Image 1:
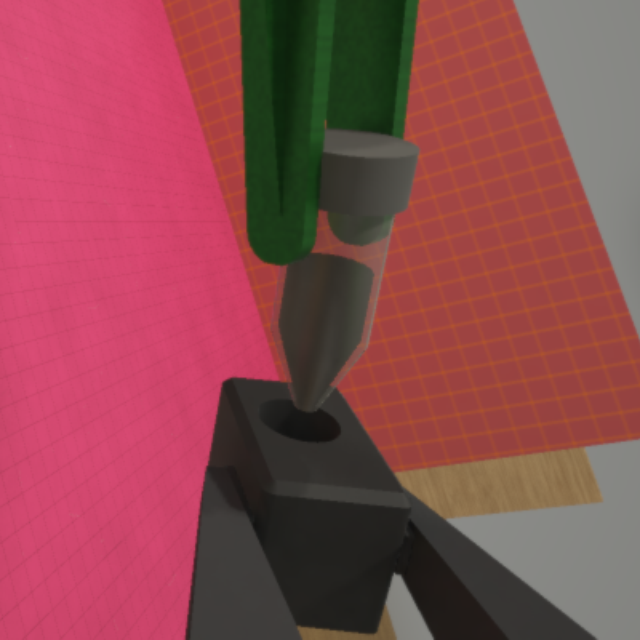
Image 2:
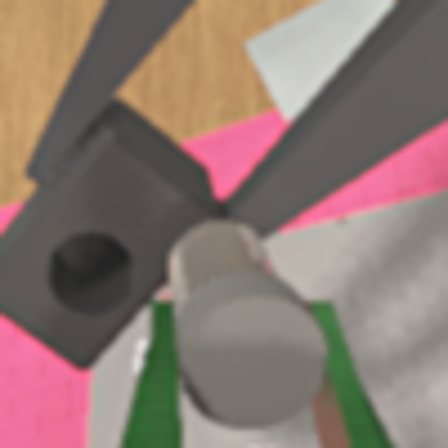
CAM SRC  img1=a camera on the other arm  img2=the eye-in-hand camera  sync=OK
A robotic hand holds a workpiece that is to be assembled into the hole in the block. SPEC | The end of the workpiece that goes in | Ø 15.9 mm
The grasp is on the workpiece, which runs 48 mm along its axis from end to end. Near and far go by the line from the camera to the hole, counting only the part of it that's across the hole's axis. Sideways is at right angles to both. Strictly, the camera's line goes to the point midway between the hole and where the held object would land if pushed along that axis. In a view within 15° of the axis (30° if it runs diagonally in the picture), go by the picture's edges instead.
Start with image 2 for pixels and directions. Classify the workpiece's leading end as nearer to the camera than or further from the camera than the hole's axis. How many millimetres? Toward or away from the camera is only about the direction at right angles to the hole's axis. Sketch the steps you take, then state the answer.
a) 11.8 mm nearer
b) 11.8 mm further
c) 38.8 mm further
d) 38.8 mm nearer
Image 2: tip at [208, 238], hole at [91, 274]
Image 1: tip at [305, 405], hole at [298, 419]
Let g be the gap along the axis, d the offset away from image 2's camera, and s the offset to the right in image 2
s ≈ 21.1 mm
In image 2 it looks -8.0 mm out along the axis: 0.36 g + 0.92 d - 0.14 s = -8.0
In image 1 it looks 2.7 mm out along the axis: 0.88 g + 0.22 d - 0.42 s = 2.7
Solving: g = 16.1 mm, d = -11.8 mm
=> a
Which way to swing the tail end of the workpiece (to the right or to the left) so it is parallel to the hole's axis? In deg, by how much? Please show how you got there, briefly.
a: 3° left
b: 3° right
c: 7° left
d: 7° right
Tip at [208, 238]
30 mm back along its center line: [233, 308]
If it were straight, that would be at [222, 308]
The difference has a component of 11.4 px to the right
At about 6.97 px/mm, that's 11.4 / 6.97 = 1.6 mm
Its tail end leans asin(1.6 / 30) = 3° that way, so its tip points to the left
=> a
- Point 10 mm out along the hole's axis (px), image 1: [307, 378]
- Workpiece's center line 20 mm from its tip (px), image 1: [323, 305]
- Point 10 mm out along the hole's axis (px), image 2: [89, 294]
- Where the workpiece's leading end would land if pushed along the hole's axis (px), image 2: [202, 209]
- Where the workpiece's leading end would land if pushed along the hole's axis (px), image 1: [289, 482]
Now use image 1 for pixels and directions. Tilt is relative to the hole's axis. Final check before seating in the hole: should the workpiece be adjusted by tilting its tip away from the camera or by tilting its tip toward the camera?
It should be adjusted by tilting its tip 3° toward the camera.
